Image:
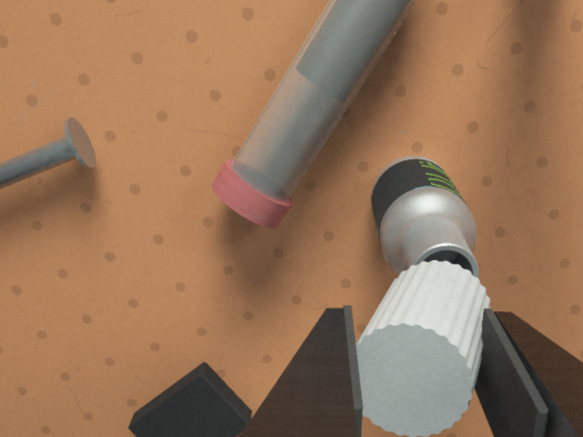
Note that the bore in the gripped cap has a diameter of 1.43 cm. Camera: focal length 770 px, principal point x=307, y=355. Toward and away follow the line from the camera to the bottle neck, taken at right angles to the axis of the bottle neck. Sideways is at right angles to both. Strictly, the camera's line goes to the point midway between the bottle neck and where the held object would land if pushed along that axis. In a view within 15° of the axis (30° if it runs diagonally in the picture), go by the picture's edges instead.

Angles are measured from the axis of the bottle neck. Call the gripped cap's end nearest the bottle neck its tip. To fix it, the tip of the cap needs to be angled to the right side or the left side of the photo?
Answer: It needs to be angled to the left side.

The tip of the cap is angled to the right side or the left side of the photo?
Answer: It is angled to the right side.

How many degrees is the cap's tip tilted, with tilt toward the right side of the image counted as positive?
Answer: 15°

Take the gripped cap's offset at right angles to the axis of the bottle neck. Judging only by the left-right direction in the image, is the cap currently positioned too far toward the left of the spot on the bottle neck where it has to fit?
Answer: Yes

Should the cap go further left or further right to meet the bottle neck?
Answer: right

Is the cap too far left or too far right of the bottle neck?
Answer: left
